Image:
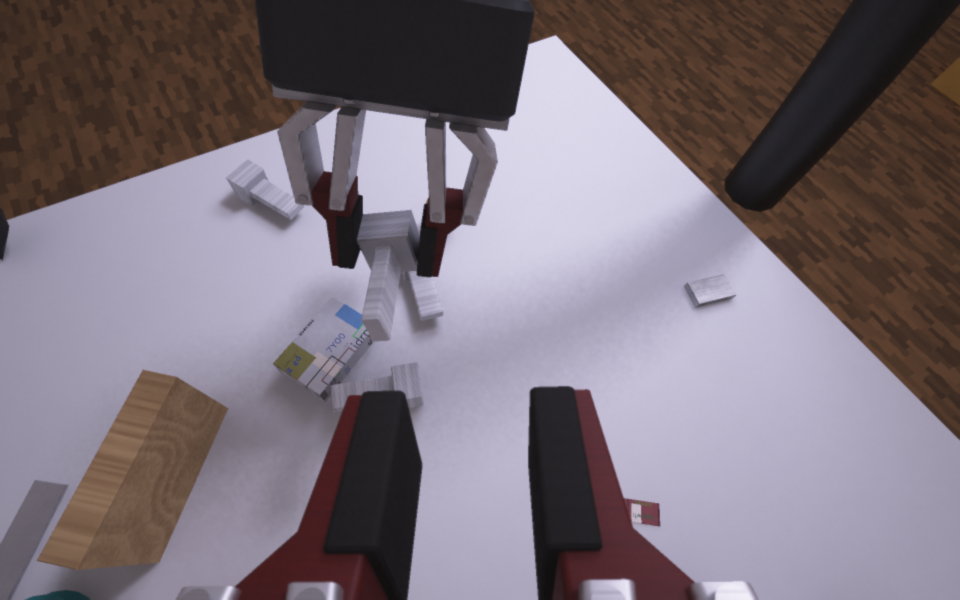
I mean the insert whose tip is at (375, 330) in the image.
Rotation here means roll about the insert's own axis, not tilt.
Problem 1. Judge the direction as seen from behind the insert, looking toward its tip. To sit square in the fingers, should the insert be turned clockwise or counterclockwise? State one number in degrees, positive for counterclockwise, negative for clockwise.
16
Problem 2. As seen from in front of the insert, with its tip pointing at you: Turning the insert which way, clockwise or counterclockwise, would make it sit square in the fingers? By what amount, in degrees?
clockwise, 16°
